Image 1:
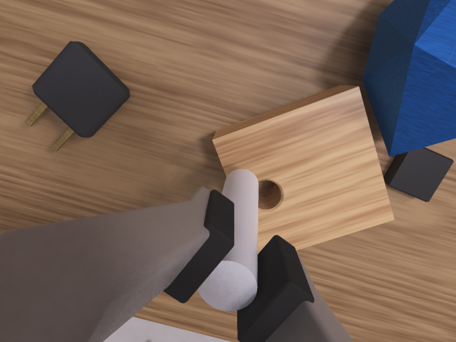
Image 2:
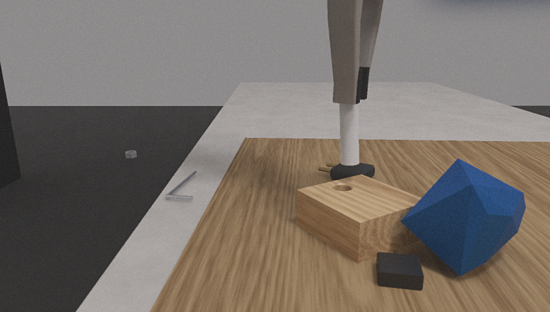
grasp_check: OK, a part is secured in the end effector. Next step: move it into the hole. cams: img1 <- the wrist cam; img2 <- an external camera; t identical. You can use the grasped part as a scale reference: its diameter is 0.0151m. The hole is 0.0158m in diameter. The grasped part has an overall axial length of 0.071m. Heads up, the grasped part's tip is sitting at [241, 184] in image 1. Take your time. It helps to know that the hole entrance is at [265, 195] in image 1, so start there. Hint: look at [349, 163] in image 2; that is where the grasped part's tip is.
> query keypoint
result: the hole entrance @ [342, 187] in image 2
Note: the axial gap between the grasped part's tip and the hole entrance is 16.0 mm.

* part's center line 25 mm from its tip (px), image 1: [238, 208]
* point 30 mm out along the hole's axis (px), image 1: [271, 219]
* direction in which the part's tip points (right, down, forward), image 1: [0.09, -0.32, 0.94]
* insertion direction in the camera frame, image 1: [0.04, -0.27, 0.96]
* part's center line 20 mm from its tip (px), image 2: [349, 139]
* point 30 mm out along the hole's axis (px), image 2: [343, 151]
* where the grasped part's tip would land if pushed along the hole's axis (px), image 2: [349, 181]
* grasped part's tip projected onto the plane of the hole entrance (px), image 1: [241, 174]

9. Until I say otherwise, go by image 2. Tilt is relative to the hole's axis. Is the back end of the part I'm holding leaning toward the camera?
No.

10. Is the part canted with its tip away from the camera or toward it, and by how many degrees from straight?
Tip toward the camera, 2°

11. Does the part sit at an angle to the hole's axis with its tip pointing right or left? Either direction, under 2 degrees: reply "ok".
right

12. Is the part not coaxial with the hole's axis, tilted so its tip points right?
yes

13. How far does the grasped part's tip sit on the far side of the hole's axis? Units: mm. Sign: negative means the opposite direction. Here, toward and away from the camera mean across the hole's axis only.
+15.6

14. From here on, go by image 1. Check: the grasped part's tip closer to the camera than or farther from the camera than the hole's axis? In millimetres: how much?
12.5 mm closer

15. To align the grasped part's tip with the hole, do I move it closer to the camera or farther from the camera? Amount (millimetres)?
12.5 mm farther
